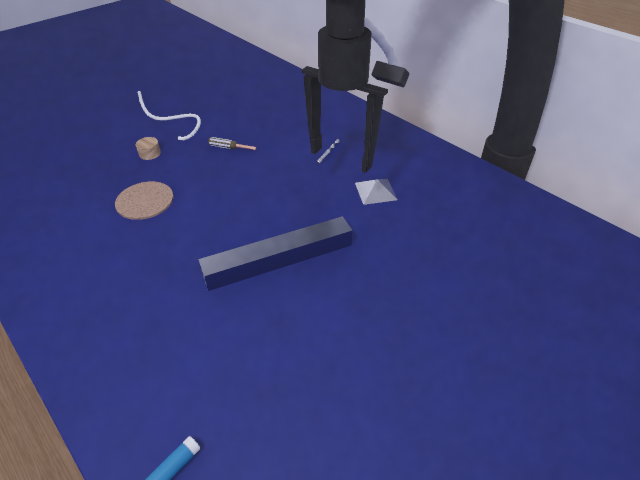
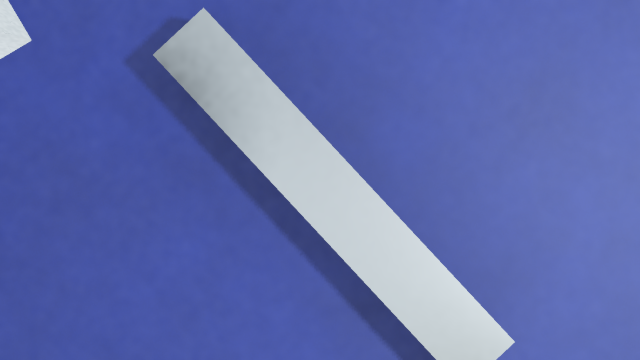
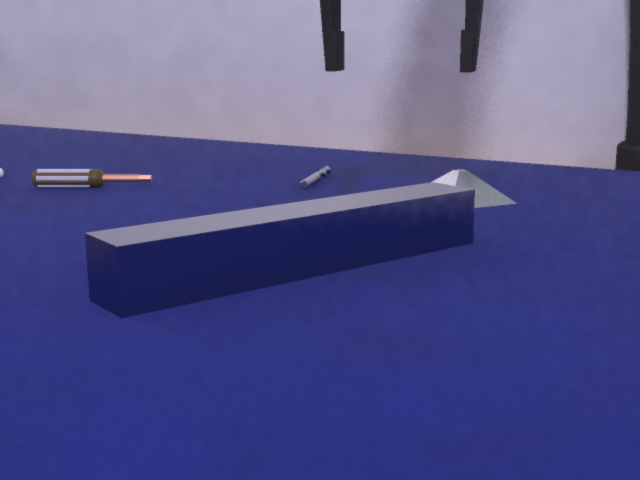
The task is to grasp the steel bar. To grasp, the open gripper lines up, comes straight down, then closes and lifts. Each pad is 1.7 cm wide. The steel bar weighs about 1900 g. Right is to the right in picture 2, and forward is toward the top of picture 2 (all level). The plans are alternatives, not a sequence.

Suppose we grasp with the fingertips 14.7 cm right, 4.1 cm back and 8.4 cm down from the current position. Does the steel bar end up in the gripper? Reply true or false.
false

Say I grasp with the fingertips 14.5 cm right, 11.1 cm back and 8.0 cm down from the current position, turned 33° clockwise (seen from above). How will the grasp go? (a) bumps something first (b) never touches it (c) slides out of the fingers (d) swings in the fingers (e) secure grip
a

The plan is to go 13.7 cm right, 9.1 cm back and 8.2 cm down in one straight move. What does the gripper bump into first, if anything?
The steel bar
